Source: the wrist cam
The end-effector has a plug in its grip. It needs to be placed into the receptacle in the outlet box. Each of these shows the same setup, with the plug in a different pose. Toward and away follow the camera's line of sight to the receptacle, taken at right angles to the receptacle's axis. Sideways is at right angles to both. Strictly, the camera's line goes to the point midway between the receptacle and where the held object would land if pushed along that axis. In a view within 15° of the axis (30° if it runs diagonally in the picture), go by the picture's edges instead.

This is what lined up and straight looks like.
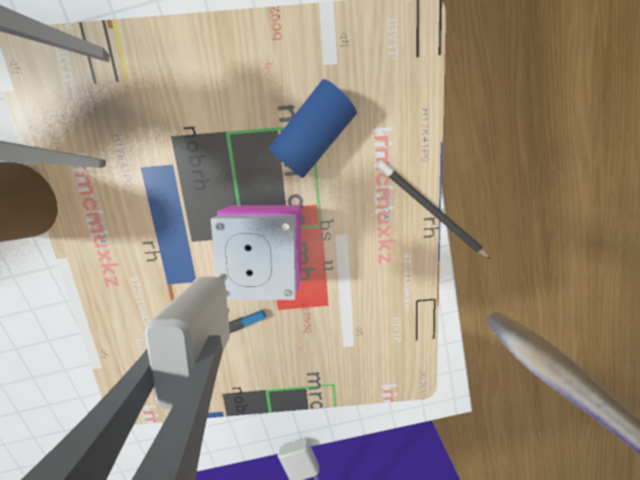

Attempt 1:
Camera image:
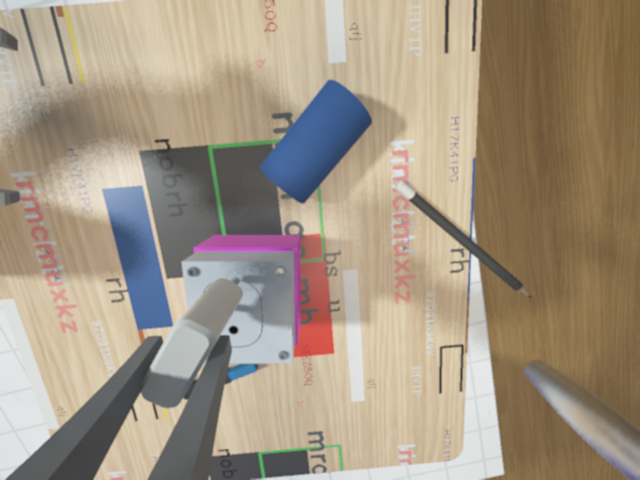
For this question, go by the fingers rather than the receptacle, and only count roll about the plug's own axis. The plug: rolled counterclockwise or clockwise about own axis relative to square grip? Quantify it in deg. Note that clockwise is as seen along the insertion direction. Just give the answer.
Clockwise, 31°
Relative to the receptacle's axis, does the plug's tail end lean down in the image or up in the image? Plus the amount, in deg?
0°
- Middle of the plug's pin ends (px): (227, 295)
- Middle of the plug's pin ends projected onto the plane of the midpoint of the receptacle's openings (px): (229, 292)

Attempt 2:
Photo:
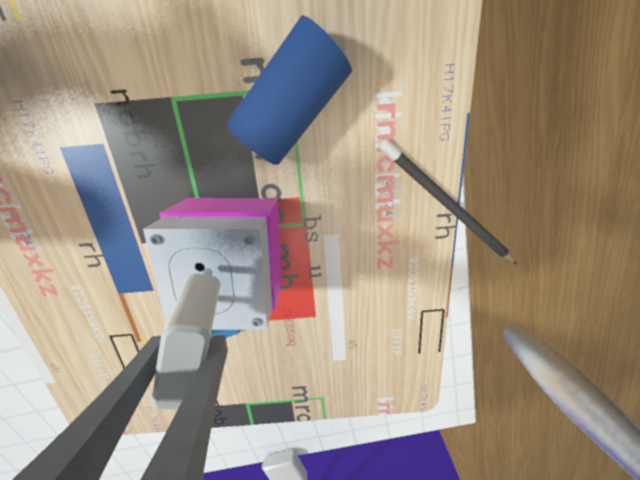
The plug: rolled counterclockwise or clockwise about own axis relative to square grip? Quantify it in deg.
Clockwise, 16°
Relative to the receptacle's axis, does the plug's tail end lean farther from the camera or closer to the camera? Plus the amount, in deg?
Closer, 9°
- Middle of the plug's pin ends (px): (204, 288)
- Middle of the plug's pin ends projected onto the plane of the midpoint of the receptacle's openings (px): (208, 282)

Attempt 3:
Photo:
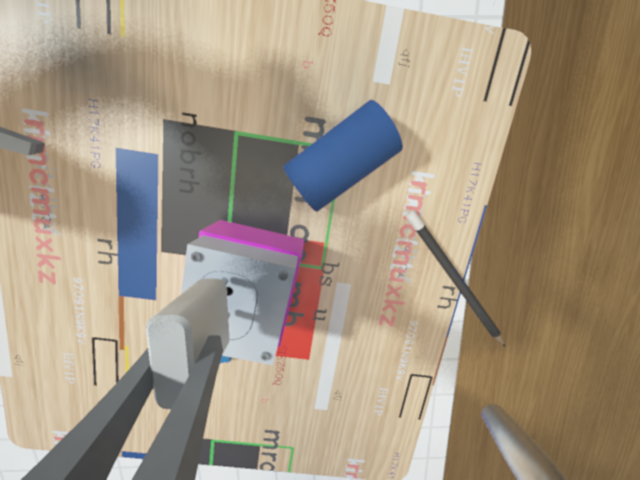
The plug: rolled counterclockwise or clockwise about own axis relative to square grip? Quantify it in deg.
0°
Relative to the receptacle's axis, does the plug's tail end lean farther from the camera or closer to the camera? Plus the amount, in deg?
Closer, 3°
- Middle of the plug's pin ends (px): (225, 297)
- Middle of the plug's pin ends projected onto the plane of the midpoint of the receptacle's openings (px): (227, 294)

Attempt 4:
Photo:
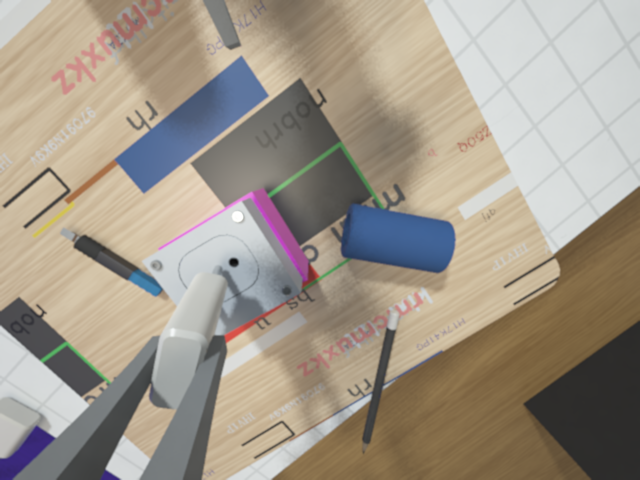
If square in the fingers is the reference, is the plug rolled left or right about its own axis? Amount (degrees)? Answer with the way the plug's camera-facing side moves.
Right, 19°
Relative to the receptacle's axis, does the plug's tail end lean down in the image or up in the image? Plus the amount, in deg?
Down, 8°
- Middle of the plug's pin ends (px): (214, 284)
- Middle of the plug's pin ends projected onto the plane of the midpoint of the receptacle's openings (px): (216, 281)

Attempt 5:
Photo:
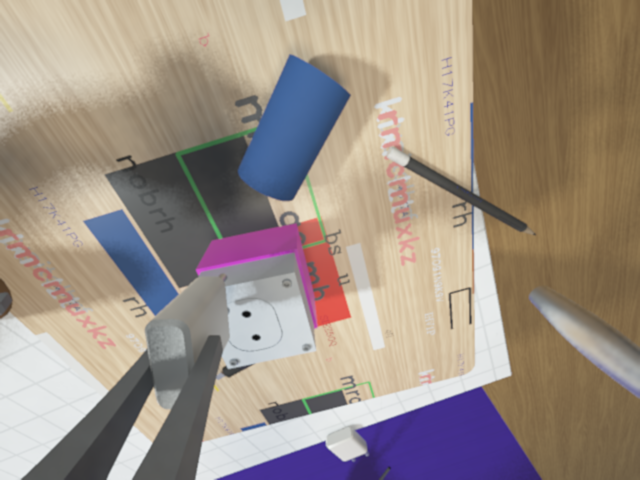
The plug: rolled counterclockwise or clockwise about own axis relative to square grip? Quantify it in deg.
0°
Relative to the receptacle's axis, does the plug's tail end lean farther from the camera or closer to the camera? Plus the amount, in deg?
Closer, 12°
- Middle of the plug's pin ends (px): (224, 293)
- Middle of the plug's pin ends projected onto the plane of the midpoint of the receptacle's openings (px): (226, 290)

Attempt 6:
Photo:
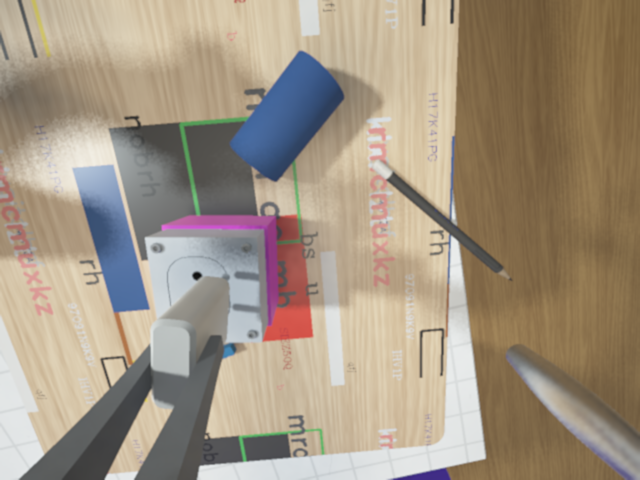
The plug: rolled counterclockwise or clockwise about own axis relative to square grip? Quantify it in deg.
Clockwise, 7°
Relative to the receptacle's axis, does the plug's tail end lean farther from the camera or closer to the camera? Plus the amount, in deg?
0°
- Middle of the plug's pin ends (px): (225, 293)
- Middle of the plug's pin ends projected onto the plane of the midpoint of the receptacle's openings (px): (227, 290)

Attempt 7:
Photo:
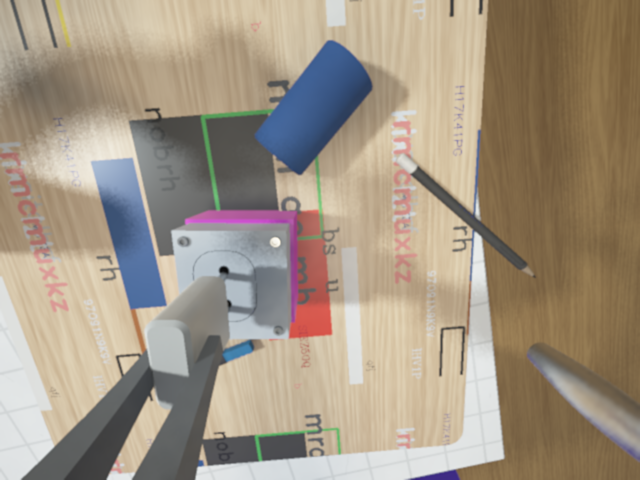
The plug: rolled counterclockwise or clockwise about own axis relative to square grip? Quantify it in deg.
0°
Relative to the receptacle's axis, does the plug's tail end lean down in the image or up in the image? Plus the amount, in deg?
Down, 1°
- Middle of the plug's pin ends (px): (225, 292)
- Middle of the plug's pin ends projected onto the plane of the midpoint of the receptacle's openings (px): (225, 292)
